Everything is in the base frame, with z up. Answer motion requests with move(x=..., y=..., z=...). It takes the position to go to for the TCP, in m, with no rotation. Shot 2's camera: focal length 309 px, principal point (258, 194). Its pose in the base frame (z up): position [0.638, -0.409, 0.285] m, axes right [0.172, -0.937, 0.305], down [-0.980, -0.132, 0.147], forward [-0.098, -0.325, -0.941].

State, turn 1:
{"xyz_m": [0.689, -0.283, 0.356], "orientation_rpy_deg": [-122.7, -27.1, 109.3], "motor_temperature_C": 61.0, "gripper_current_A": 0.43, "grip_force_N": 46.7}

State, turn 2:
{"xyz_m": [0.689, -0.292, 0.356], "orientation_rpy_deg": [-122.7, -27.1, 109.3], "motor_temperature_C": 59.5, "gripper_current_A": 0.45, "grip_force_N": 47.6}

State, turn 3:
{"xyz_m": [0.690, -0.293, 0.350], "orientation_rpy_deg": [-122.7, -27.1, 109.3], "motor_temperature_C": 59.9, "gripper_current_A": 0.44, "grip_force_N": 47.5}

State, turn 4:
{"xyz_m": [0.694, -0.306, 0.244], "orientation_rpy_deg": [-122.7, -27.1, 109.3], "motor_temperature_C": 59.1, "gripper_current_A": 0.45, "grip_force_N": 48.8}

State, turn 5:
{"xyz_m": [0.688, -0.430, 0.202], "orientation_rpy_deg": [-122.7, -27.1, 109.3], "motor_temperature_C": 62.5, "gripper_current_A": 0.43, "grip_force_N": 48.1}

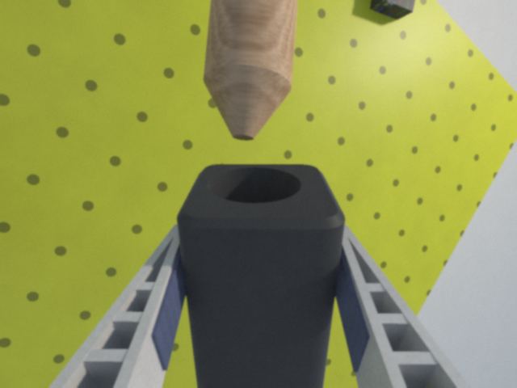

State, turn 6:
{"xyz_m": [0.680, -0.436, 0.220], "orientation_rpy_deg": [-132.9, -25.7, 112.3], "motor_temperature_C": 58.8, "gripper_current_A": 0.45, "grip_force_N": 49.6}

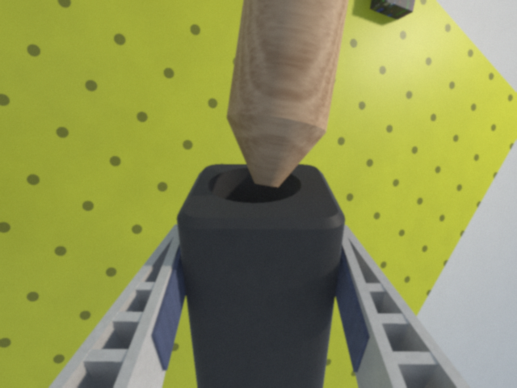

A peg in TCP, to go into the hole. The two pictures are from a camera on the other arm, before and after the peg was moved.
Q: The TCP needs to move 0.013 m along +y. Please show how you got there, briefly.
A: Now at [0.680, -0.436, 0.220]
Move by [0.000, 0.013, 0.000]
x: 0.680 + 0.000 = 0.680
y: -0.436 + 0.013 = -0.423
z: 0.220 + 0.000 = 0.220
=> move(x=0.680, y=-0.423, z=0.220)

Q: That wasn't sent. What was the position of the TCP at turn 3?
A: [0.690, -0.293, 0.350]

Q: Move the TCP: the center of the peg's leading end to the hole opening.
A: move(x=0.680, y=-0.435, z=0.215)
